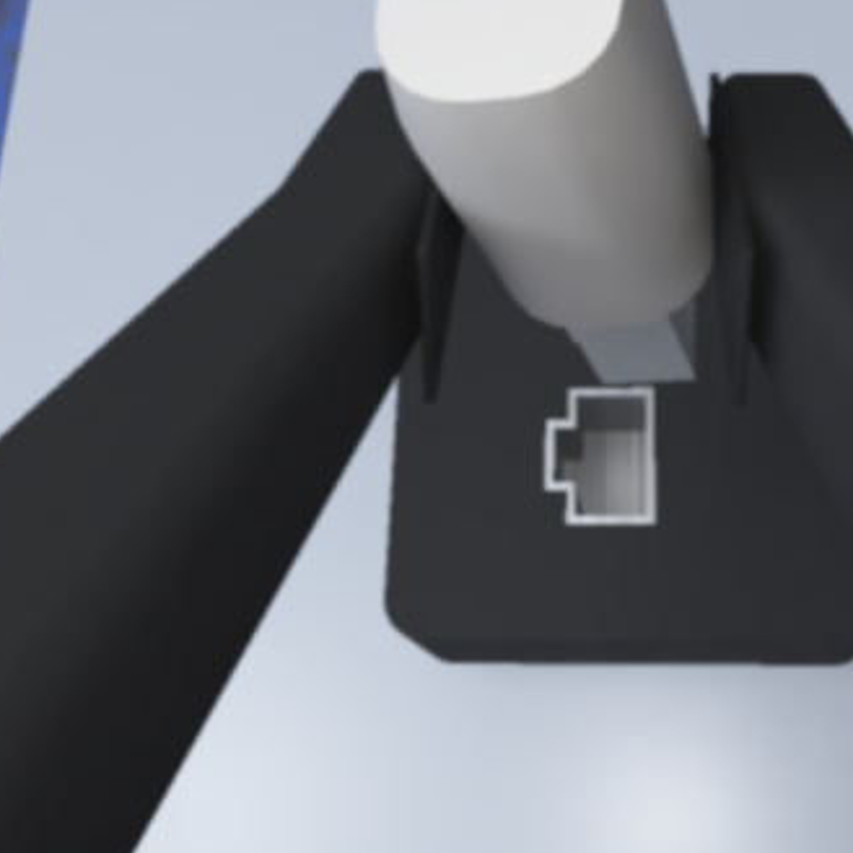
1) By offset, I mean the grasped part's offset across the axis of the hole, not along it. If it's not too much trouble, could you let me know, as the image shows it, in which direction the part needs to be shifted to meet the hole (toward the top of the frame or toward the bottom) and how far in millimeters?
Toward the bottom of the frame, 0.7 mm
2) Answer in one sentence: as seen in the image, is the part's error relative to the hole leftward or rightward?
Its error is rightward.
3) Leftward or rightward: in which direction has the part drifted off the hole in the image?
Rightward
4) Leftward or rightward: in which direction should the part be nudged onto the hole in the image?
Leftward
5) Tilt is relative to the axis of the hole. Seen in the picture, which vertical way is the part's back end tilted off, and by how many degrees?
Up, 4°
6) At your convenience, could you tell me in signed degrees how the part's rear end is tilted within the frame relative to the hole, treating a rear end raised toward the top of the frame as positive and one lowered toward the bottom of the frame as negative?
+4°
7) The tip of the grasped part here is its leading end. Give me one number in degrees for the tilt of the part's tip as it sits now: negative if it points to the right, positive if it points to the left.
-9°
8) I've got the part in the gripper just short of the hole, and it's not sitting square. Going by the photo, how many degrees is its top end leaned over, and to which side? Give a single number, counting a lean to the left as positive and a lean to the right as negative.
9°
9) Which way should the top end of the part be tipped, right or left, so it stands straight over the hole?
It should be tipped right.
